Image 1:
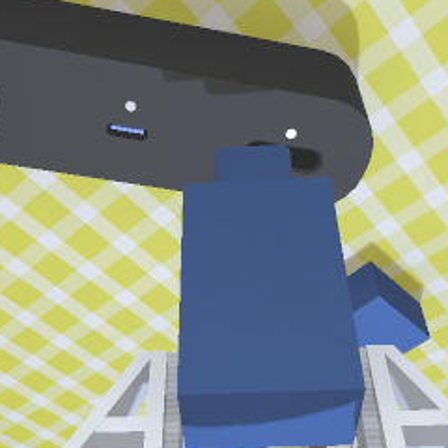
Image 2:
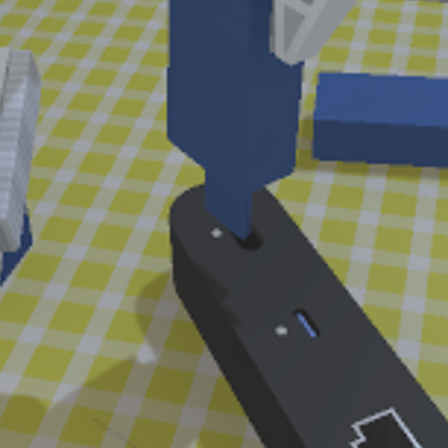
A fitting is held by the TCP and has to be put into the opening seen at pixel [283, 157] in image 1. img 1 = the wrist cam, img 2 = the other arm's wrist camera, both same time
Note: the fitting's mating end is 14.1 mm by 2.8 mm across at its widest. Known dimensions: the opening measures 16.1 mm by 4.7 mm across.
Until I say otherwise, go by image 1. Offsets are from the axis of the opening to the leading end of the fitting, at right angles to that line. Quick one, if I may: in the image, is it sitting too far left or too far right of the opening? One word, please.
left

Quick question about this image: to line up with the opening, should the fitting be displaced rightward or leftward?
It should be displaced rightward.

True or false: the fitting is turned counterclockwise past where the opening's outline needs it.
True

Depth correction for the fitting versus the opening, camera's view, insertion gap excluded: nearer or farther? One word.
farther

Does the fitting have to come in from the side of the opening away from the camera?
No

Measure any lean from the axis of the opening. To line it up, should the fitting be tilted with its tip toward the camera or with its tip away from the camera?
Tilt it 4° with its tip away from the camera.
